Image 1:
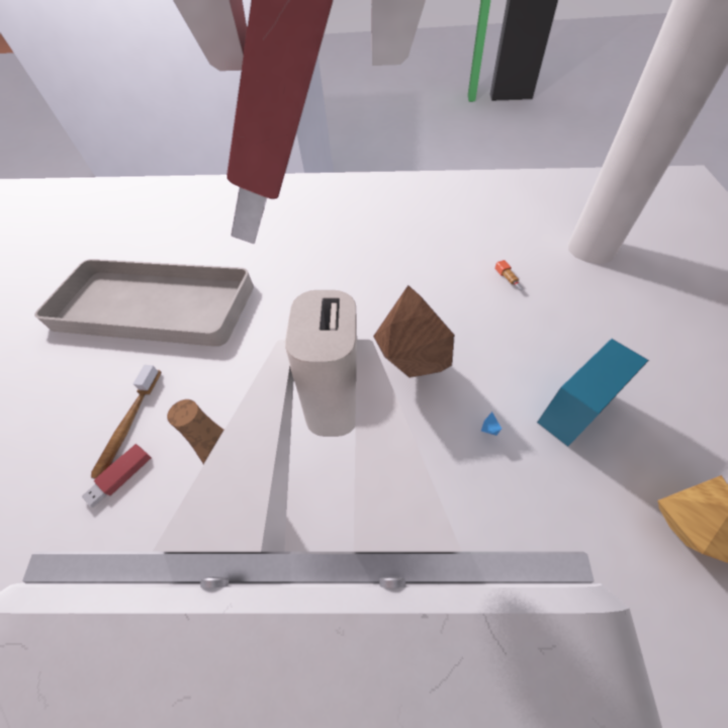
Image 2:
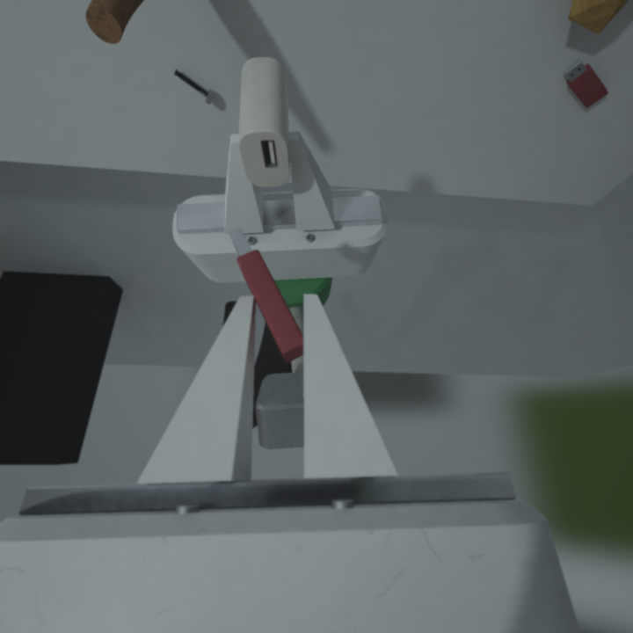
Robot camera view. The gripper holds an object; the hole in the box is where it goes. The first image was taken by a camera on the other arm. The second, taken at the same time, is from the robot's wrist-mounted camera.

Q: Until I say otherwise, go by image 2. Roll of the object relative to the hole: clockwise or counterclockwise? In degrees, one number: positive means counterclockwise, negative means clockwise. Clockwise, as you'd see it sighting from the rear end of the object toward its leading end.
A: -1
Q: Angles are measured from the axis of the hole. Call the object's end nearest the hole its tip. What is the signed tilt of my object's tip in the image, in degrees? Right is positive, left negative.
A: -24°
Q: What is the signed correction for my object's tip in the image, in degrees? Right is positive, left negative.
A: 24°
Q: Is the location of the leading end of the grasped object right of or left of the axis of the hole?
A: Left
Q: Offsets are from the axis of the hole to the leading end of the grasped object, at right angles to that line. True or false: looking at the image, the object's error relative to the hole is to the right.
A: False
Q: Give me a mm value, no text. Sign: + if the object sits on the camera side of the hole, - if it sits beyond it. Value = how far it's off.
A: -9.8
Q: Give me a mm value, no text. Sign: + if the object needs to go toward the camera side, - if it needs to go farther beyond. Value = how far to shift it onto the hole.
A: 9.8
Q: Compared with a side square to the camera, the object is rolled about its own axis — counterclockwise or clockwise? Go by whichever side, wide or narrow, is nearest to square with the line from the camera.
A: Clockwise
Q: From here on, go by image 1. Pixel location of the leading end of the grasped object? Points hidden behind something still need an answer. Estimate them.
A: x=248, y=221
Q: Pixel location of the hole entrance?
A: x=329, y=313
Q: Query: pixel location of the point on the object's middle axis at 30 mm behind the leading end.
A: x=286, y=42
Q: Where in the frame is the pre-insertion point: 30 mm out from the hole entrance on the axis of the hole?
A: x=319, y=215
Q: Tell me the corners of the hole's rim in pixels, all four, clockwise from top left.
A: x=322, y=297, x=340, y=297, x=338, y=330, x=318, y=330
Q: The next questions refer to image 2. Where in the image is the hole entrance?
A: x=269, y=154
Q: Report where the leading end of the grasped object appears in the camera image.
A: x=237, y=238
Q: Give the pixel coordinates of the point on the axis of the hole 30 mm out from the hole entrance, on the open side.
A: x=269, y=216
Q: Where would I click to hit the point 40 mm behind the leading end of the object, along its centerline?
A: x=283, y=330
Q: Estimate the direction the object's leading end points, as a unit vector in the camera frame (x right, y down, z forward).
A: [-0.46, -0.84, 0.28]
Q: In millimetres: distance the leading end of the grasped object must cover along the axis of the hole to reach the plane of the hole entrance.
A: 33.3 mm
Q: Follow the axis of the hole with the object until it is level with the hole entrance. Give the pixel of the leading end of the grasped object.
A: x=240, y=171
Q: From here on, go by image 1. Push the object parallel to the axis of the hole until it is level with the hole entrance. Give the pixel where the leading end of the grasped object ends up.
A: x=279, y=333
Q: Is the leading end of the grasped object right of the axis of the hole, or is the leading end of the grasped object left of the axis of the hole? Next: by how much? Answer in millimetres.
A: Left, 14.3 mm
